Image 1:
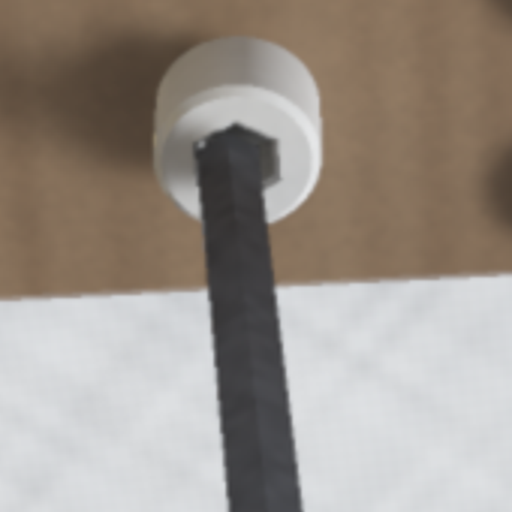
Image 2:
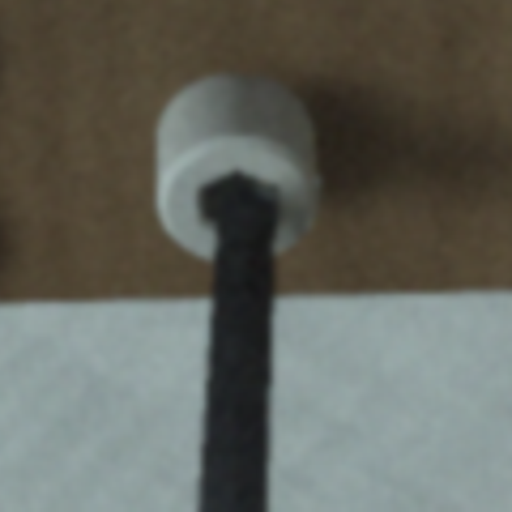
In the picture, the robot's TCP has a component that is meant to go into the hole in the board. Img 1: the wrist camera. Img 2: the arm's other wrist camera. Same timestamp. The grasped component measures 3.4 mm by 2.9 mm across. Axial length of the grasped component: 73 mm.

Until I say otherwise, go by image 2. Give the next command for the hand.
Swing the component's back end 4 degrees to the right, pivoting on its tip. Then slide it straight in.
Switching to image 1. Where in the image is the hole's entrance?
(236, 162)
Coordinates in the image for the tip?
(227, 161)
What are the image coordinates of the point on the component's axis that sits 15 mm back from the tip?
(246, 342)
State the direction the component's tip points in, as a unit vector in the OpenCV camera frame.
[-0.01, -0.59, 0.81]
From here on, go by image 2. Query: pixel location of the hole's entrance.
(238, 205)
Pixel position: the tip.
(247, 212)
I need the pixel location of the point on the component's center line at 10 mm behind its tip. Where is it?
(239, 367)
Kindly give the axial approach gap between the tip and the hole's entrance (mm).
0.2
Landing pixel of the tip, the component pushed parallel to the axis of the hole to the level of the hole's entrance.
(247, 209)
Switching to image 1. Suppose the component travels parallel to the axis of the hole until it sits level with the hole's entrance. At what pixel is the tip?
(227, 158)
